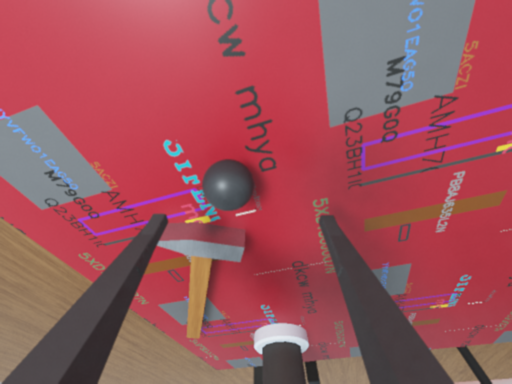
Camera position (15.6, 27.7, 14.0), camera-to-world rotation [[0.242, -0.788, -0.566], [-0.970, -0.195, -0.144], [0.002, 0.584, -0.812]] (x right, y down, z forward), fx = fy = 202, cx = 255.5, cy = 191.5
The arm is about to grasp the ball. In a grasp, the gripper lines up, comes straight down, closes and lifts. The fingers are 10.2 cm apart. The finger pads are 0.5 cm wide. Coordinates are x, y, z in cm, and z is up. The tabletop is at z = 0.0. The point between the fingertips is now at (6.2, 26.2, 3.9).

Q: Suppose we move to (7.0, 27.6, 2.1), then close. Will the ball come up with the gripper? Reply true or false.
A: true

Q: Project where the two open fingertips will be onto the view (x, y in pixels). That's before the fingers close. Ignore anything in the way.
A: (156, 188) and (299, 189)

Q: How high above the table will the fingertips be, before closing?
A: 2.1 cm

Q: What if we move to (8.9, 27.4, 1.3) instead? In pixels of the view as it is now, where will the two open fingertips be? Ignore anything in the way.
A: (164, 161) and (310, 162)

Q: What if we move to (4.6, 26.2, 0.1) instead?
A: (183, 200) and (300, 201)

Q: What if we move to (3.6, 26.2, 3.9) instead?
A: (168, 242) and (304, 243)

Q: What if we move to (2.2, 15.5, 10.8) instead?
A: (316, 379) and (488, 379)

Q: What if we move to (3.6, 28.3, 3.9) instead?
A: (138, 238) and (278, 239)

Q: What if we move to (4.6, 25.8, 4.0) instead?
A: (173, 235) and (315, 236)

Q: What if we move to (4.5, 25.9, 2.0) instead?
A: (180, 217) and (307, 218)
